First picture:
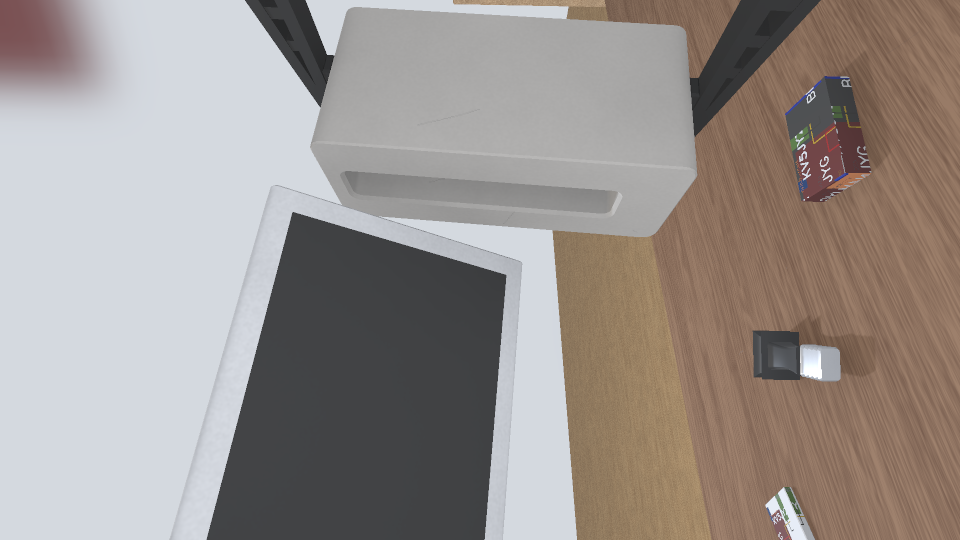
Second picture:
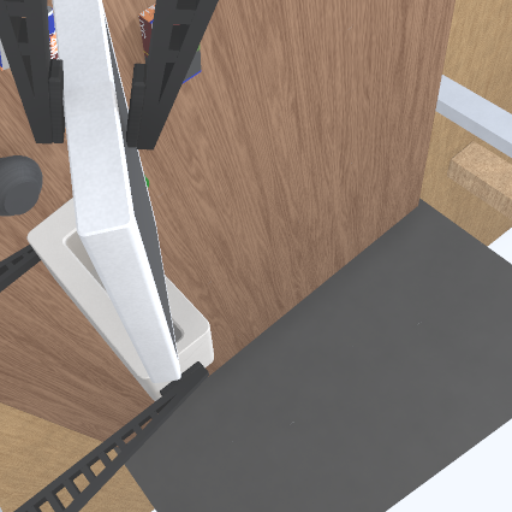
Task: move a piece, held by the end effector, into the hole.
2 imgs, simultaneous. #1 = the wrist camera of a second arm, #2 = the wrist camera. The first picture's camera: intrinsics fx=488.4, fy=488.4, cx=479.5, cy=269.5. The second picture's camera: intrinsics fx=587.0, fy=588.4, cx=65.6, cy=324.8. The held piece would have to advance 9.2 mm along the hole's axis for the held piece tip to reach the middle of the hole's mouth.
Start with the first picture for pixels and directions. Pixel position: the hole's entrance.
(479, 195)
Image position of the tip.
(405, 233)
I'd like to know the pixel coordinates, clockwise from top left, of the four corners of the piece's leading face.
(274, 183), (522, 261), (503, 271), (268, 201)
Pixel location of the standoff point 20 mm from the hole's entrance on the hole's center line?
(470, 274)
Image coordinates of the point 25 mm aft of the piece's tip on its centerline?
(388, 336)
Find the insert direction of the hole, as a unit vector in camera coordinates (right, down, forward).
[0.10, -0.92, 0.37]
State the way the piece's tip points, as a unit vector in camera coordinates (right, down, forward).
[0.10, -0.93, 0.36]
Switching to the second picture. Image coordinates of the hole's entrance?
(119, 284)
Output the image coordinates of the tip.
(153, 298)
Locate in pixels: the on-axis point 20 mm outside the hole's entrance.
(109, 261)
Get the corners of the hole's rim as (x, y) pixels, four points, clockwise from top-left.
(62, 240), (84, 223), (184, 334), (159, 353)
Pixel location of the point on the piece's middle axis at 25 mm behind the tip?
(143, 268)
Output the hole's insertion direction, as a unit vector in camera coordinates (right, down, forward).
[0.27, 0.33, 0.90]
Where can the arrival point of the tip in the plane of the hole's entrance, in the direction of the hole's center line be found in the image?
(157, 307)
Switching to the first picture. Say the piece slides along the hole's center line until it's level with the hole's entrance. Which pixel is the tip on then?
(411, 200)
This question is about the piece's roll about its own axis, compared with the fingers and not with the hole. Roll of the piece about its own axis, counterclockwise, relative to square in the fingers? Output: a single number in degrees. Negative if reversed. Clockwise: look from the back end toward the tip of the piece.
10
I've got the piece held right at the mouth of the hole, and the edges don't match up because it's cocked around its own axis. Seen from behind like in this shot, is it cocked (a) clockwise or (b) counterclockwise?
a
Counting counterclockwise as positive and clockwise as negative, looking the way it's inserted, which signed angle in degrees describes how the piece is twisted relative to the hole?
-30°
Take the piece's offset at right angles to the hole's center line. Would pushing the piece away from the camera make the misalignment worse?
Yes
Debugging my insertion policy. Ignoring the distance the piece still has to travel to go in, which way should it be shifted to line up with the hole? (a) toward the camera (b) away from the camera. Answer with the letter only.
a
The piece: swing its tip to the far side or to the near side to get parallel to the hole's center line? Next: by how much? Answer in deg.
1° to the far side
